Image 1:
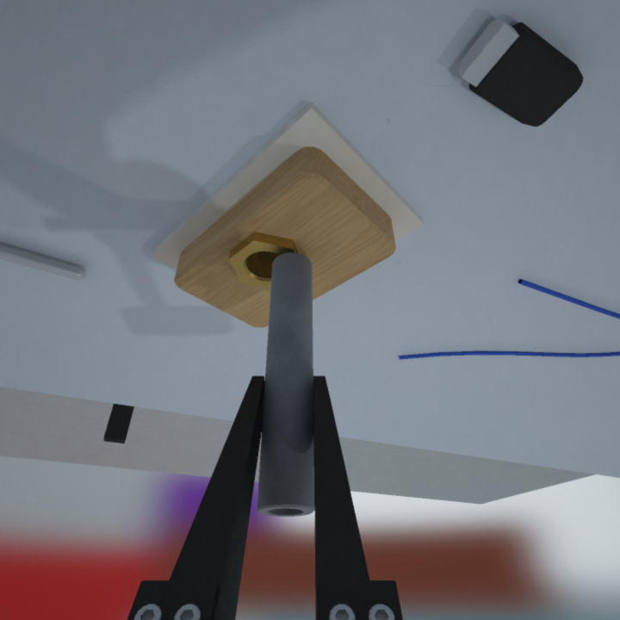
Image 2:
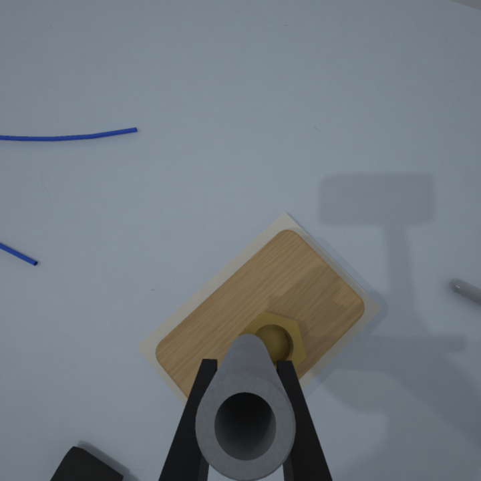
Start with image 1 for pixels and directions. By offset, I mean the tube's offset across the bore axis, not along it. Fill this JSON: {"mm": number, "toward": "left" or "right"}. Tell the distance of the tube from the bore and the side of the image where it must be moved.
{"mm": 14.0, "toward": "left"}
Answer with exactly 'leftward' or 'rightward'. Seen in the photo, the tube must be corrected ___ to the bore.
leftward
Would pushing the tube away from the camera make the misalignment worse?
No
